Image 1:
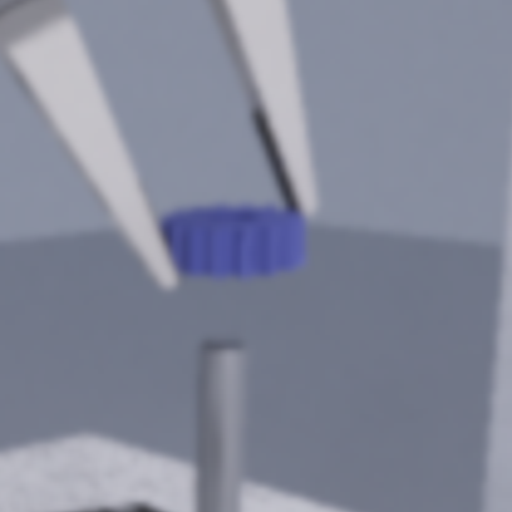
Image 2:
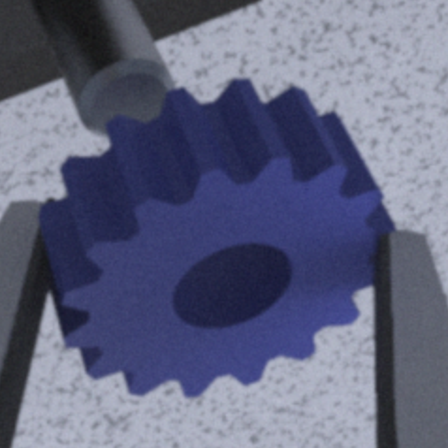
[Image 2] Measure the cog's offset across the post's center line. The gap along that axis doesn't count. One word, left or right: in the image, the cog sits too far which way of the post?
right
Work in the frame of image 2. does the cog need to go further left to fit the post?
yes
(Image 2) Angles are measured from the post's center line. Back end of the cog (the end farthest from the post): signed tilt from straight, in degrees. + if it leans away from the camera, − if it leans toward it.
2°
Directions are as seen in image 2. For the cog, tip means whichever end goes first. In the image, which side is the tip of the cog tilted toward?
Right
